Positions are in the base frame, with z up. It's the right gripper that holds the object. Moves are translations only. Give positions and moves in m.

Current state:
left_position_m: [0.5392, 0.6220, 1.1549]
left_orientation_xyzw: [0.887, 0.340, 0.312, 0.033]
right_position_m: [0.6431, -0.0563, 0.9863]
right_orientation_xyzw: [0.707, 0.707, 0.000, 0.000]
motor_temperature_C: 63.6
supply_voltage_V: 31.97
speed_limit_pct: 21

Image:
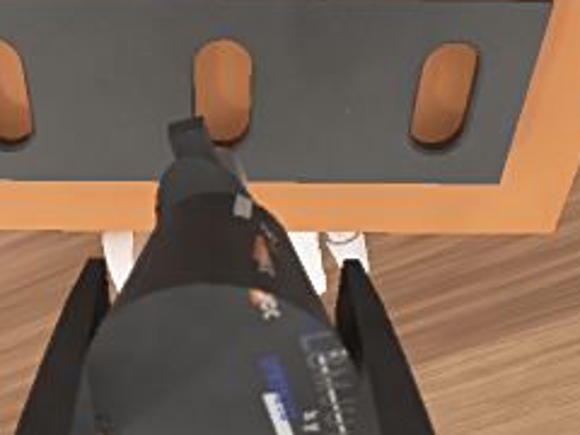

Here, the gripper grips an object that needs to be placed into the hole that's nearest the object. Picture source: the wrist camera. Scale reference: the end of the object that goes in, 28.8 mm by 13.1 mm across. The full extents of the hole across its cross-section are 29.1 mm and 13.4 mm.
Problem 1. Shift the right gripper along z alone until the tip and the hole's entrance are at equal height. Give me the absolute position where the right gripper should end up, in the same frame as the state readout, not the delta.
[0.6431, -0.0563, 0.9599]

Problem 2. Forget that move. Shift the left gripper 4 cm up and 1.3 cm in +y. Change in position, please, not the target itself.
[0.0000, 0.0130, 0.0400]
